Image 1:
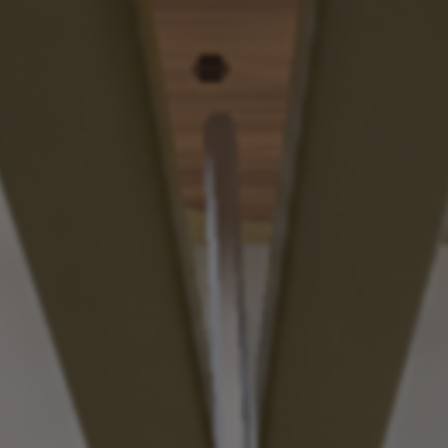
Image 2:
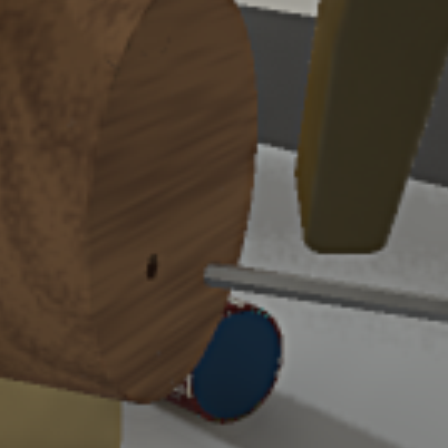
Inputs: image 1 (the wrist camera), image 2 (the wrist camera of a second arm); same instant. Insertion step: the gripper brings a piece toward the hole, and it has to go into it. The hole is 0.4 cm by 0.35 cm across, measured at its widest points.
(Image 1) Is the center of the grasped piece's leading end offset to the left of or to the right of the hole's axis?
right
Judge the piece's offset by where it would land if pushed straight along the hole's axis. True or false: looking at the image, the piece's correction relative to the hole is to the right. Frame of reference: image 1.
False
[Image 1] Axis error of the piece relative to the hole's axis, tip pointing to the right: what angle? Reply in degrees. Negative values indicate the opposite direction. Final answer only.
-1.3
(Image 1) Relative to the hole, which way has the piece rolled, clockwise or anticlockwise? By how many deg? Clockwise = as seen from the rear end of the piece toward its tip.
Hard to tell from this view: somewhere between 11.0° clockwise and 19.0° anticlockwise. A closer look or another angle would help.
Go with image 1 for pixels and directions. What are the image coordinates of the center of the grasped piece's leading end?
[219, 122]
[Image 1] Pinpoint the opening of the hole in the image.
[210, 69]
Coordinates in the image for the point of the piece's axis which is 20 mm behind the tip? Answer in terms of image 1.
[226, 279]
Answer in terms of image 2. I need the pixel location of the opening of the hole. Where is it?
[152, 267]
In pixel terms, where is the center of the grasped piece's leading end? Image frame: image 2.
[207, 273]
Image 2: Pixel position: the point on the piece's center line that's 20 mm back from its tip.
[358, 296]
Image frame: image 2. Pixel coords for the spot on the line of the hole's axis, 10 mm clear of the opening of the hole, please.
[224, 278]
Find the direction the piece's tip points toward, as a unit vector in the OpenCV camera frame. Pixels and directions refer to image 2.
[-0.90, -0.18, 0.40]
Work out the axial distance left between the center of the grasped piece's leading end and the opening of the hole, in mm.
7
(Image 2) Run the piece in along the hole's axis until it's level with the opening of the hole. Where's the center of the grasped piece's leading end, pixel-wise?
[154, 265]
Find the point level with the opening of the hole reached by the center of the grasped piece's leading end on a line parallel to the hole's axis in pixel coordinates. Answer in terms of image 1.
[218, 68]
